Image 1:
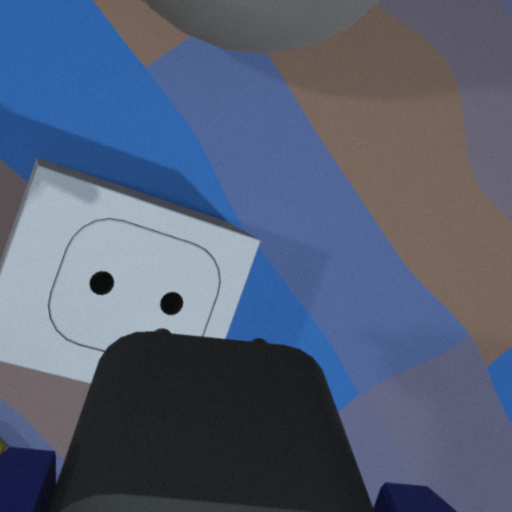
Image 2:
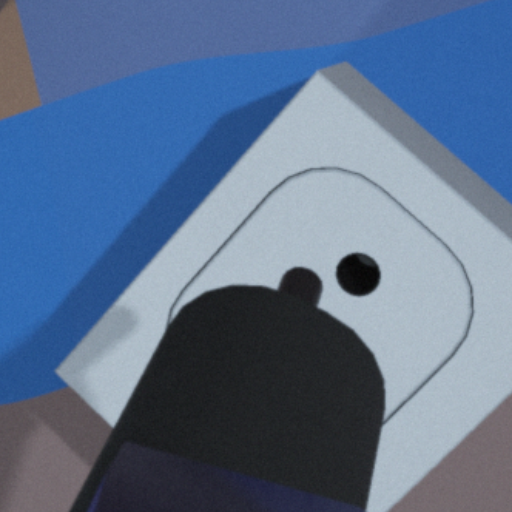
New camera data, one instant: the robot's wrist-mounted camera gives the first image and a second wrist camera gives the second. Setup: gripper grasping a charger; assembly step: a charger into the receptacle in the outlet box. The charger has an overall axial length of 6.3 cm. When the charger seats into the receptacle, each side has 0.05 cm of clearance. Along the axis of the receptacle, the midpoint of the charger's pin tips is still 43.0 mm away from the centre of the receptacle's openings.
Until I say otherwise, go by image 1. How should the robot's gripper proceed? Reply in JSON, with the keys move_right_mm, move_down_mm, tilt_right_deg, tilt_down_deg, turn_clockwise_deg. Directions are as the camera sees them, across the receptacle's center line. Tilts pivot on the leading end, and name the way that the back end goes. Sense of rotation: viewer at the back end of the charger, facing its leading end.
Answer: {"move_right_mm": -7.9, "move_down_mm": 0.9, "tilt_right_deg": 14, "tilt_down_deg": -5, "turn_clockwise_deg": 14}
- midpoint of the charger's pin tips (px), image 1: (210, 342)
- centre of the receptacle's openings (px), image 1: (137, 293)
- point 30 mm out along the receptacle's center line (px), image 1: (158, 329)
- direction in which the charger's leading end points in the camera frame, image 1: [-0.02, -0.20, 0.98]
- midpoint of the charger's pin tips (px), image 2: (265, 352)
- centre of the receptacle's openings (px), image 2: (312, 322)
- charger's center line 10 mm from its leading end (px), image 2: (246, 405)
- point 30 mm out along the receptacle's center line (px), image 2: (271, 385)
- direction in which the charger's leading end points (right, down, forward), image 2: [0.30, -0.37, 0.88]
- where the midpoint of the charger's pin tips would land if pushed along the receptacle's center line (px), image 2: (326, 269)
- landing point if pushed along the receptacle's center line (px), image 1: (167, 287)
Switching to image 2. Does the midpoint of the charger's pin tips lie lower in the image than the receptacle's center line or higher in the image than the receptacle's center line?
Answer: higher
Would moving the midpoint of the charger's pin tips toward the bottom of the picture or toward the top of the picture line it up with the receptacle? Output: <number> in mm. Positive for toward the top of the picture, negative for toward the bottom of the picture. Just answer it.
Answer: -8
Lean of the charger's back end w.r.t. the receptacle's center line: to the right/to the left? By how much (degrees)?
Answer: 0°
